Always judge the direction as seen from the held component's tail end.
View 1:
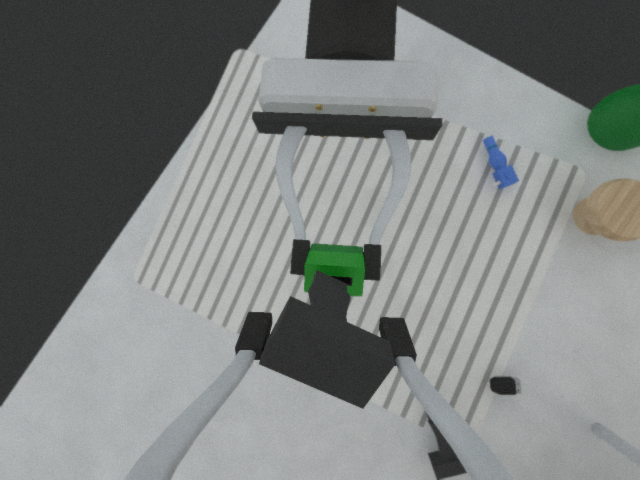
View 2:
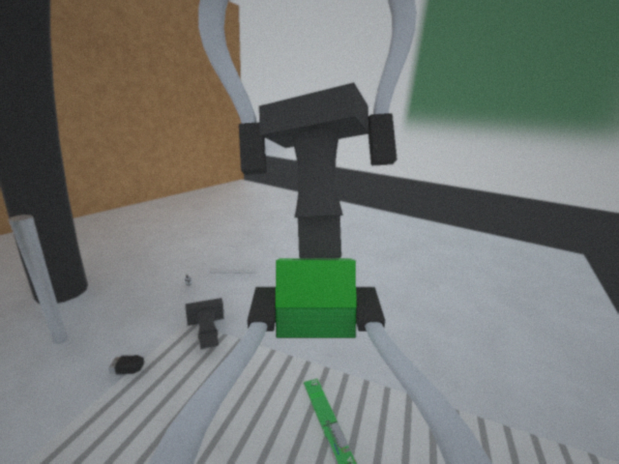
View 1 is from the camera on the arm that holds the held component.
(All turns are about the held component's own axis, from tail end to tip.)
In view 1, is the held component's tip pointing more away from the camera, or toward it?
away

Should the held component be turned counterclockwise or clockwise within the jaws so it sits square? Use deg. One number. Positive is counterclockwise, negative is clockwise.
24

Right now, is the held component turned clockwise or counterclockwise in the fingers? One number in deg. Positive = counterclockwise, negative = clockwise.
-24
